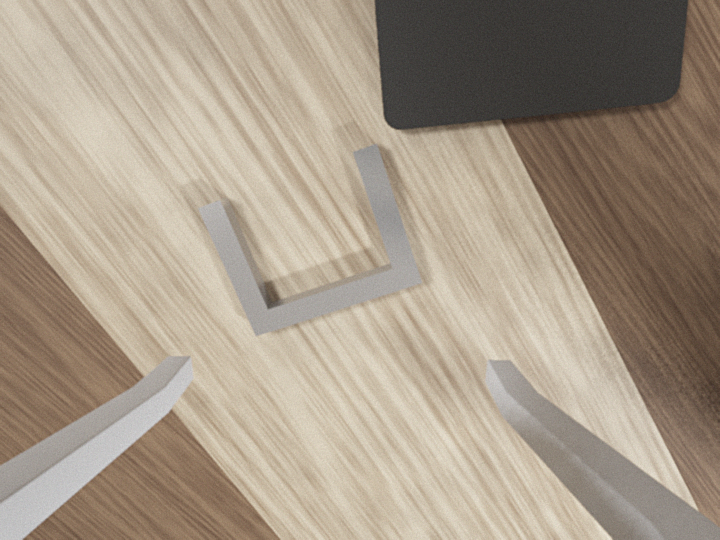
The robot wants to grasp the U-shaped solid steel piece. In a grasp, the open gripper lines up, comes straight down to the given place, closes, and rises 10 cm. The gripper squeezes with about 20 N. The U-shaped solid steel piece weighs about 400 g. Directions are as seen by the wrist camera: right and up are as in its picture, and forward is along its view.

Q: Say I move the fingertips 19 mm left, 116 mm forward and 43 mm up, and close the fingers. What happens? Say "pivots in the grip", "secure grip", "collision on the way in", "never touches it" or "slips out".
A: collision on the way in
